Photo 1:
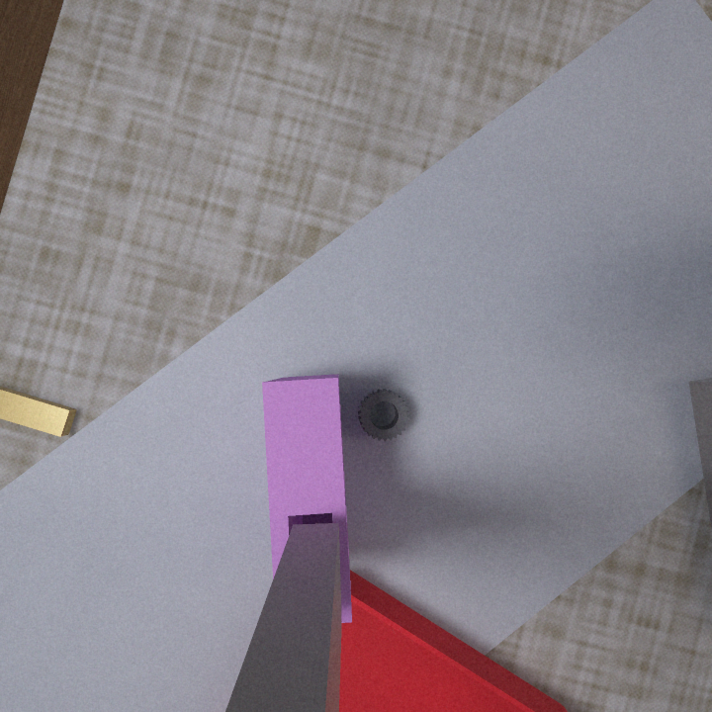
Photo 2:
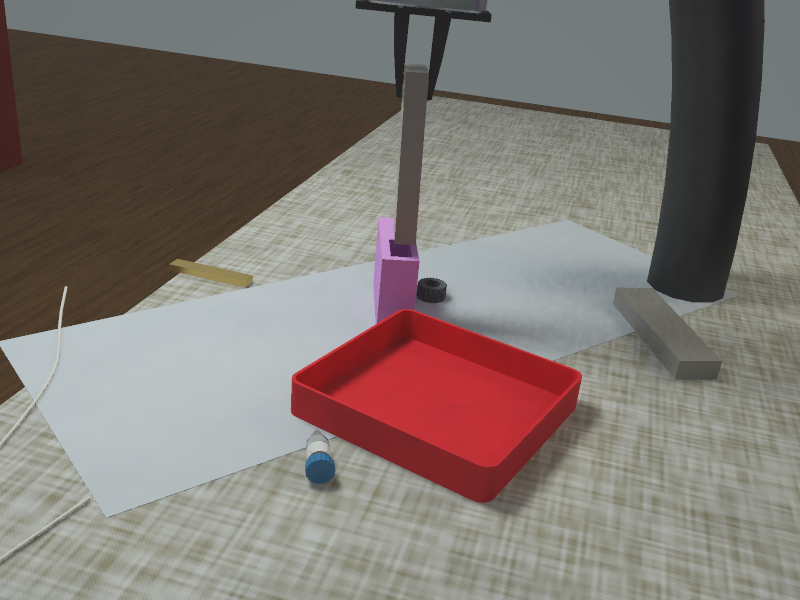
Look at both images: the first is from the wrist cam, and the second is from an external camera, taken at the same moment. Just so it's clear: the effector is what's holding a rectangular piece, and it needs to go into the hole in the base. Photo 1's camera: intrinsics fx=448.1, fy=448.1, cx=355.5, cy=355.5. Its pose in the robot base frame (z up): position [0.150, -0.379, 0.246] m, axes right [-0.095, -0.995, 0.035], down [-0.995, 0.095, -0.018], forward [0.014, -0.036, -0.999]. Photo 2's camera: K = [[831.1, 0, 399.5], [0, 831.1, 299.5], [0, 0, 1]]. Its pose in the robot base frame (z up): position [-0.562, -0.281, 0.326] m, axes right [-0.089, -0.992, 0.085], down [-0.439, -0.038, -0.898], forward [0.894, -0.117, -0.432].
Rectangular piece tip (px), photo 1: (317, 573)
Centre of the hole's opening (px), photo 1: (312, 561)
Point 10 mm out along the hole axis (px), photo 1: (311, 572)
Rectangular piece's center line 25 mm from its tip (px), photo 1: (311, 609)
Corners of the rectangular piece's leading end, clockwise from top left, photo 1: (292, 524), (338, 522), (341, 621), (295, 623)
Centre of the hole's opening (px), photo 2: (400, 248)
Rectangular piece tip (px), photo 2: (404, 236)
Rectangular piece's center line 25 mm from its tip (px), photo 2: (406, 207)
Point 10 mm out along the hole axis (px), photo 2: (401, 237)
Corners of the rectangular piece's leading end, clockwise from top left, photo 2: (393, 228), (413, 229), (415, 245), (394, 243)
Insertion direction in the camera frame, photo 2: [-0.09, 0.90, 0.43]
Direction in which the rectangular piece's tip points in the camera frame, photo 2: [-0.06, 0.90, 0.43]
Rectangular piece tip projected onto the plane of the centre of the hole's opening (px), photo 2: (403, 248)
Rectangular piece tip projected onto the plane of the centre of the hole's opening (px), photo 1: (318, 560)

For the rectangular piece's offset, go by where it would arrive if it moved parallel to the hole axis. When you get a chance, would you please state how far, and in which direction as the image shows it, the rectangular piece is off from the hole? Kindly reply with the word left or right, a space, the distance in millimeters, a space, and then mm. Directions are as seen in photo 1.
right 2.4 mm

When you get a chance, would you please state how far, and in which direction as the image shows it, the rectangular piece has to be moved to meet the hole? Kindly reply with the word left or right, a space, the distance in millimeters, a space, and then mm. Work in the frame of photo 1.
left 2.4 mm

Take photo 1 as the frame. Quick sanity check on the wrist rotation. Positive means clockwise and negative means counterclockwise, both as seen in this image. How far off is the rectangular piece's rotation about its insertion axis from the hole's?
2°

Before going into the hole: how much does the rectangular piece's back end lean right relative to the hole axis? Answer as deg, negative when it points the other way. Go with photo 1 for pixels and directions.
-1
